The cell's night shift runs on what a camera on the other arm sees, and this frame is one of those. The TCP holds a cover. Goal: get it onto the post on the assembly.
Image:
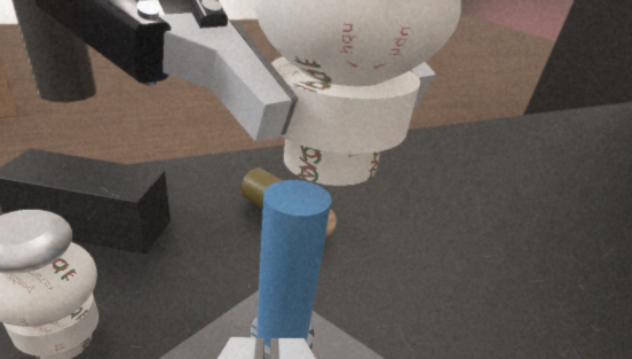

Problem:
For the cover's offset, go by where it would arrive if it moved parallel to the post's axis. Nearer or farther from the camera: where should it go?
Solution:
nearer

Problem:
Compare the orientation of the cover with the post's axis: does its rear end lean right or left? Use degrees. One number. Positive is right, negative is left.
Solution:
0

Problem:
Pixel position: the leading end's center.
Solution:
(329, 162)

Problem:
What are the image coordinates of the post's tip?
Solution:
(297, 196)

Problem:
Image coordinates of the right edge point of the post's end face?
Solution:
(331, 201)

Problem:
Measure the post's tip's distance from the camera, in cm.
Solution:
12.4 cm

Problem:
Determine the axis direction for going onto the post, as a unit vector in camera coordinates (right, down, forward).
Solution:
[-0.06, 0.76, 0.65]

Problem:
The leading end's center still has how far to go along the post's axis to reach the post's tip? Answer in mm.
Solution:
9 mm

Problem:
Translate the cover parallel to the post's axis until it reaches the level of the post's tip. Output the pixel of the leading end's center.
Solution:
(325, 190)
